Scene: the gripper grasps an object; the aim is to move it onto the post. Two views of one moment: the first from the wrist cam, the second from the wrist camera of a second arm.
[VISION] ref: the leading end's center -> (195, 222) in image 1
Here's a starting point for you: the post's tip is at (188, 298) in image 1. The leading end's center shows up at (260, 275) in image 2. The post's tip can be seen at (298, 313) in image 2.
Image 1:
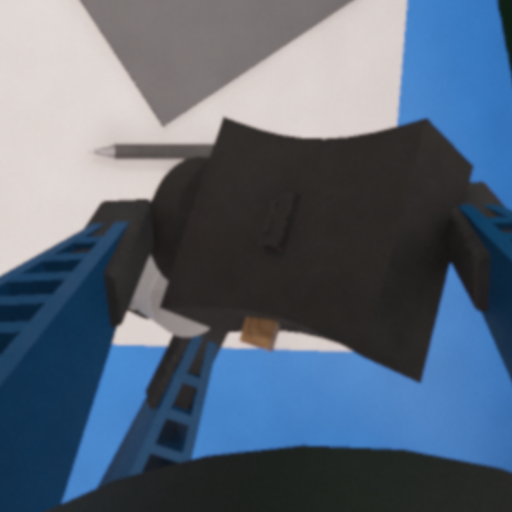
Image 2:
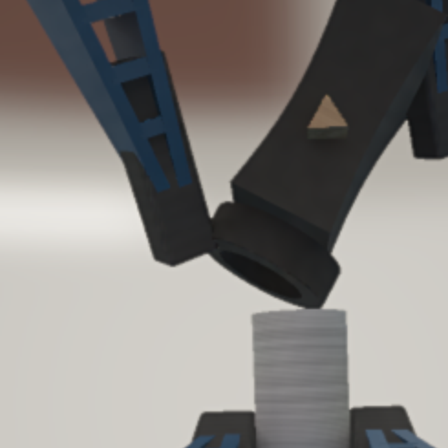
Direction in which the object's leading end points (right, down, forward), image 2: [-0.47, 0.88, -0.08]

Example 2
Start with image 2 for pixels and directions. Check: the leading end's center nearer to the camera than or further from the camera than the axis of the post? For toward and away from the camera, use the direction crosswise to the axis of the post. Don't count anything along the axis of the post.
Further
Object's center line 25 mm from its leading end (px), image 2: (318, 169)

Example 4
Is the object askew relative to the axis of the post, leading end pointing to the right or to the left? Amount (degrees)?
30 deg left
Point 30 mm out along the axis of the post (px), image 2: (293, 147)
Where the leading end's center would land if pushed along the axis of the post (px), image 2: (262, 320)
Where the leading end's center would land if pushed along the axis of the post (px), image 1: (185, 221)

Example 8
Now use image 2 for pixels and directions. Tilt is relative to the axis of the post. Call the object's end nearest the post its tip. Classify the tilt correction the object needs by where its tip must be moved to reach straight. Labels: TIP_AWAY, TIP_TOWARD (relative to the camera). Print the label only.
TIP_AWAY
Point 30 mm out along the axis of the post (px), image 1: (228, 317)
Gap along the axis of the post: 9 mm
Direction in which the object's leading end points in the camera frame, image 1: [-0.75, -0.07, 0.65]
